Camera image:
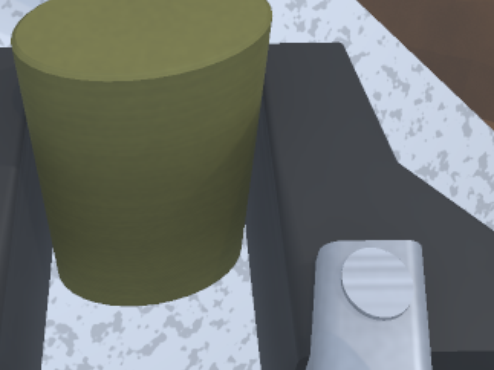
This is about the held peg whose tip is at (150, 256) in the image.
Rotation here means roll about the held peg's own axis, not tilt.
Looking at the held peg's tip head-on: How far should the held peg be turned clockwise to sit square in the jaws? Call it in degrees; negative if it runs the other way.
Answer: -9
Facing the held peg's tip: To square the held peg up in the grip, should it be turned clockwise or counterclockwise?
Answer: counterclockwise
